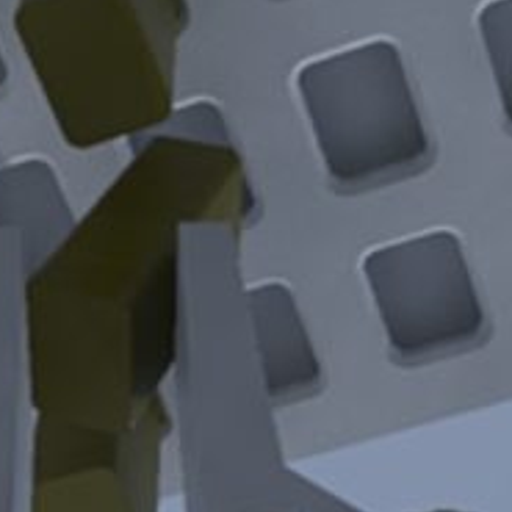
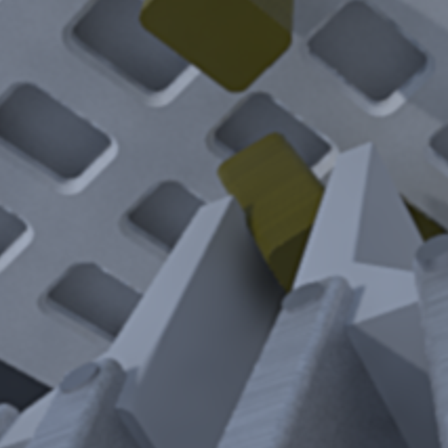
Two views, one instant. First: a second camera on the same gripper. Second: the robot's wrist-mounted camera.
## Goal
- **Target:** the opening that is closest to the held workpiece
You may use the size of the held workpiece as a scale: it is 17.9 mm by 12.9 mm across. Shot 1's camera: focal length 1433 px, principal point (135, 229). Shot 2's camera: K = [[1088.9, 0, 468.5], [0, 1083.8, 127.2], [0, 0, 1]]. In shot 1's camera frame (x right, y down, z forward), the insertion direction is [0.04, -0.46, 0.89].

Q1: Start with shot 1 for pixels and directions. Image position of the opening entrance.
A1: (190, 175)
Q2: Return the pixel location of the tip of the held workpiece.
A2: (193, 202)
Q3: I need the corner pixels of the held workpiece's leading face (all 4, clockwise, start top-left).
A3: (146, 132), (242, 149), (239, 270), (147, 251)
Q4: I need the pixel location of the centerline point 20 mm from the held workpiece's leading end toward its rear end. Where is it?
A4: (134, 282)
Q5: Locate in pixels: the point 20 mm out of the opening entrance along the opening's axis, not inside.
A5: (189, 244)
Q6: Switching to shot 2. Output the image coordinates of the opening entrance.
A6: (273, 147)
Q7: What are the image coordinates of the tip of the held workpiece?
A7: (271, 189)
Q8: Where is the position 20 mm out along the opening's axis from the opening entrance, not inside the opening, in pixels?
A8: (268, 213)
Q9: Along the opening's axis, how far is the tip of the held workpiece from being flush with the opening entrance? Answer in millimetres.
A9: 10.9 mm
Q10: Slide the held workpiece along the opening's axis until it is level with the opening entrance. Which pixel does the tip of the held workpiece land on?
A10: (274, 154)
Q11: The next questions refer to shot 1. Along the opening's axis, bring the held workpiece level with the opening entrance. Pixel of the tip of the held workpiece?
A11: (194, 166)
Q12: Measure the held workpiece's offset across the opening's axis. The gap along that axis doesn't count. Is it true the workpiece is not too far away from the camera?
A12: Yes
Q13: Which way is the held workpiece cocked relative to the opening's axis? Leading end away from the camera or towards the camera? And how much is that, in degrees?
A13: 4° towards
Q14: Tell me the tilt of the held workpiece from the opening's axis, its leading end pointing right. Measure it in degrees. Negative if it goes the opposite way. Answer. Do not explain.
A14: 20
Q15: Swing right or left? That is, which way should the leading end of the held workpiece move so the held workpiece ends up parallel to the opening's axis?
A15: left
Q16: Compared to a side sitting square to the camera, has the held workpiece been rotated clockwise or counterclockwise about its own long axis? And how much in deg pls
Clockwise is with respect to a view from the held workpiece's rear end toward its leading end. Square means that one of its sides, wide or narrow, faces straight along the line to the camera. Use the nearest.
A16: 31° counterclockwise
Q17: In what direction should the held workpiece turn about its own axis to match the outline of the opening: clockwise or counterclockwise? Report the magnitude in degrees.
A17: 21° counterclockwise
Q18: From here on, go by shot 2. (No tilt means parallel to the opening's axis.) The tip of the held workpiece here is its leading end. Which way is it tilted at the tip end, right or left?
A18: left
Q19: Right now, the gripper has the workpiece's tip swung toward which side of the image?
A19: Left
